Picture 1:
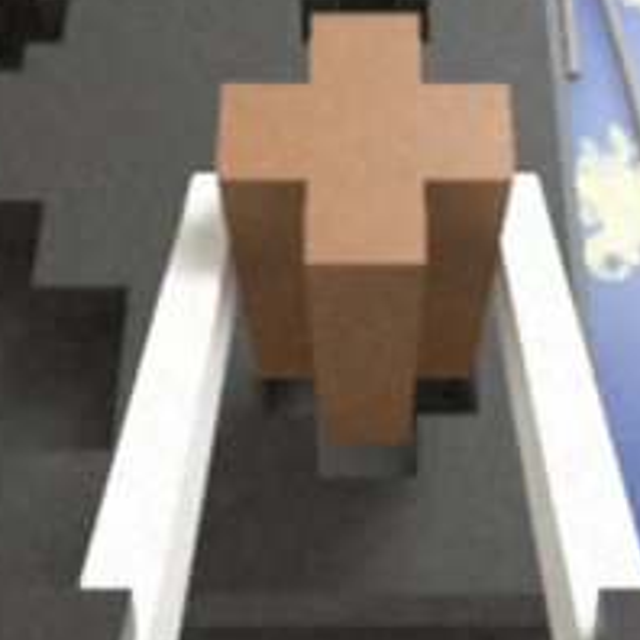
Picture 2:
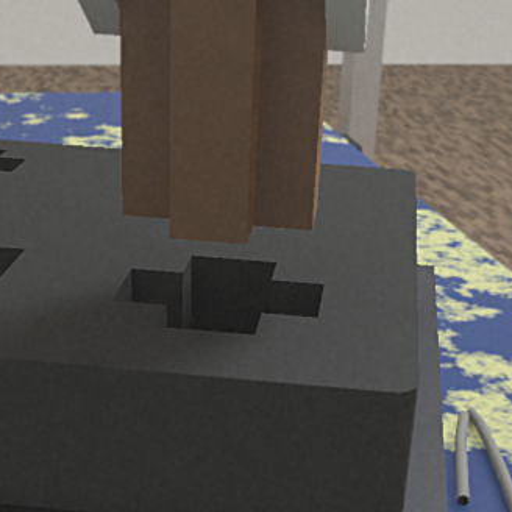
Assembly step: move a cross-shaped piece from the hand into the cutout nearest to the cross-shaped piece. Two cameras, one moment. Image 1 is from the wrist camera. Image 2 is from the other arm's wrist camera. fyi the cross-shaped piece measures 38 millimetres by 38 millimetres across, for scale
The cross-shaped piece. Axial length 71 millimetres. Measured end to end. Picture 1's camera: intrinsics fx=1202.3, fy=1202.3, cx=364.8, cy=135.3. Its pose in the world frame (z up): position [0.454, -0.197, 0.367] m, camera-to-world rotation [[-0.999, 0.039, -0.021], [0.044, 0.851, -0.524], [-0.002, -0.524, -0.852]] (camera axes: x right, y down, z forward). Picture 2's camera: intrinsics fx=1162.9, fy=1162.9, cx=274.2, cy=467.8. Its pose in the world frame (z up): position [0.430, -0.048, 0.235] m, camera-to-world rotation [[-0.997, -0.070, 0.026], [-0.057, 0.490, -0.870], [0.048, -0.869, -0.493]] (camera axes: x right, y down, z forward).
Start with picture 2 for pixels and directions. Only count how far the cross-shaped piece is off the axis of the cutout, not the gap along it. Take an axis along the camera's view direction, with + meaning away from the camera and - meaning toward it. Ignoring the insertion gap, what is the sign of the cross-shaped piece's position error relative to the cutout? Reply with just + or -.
-
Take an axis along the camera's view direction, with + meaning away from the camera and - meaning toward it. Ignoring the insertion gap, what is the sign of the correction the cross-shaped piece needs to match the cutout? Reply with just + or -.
+
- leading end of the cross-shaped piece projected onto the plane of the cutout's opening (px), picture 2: [219, 295]
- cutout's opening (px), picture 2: [220, 292]
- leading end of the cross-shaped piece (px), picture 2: [221, 211]
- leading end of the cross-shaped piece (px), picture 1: [365, 338]
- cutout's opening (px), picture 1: [365, 365]
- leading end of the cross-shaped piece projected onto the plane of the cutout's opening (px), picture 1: [365, 374]
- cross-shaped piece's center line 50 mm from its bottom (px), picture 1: [365, 207]
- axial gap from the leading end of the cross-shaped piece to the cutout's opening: 18.1 mm
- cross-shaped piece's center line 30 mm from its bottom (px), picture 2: [226, 58]
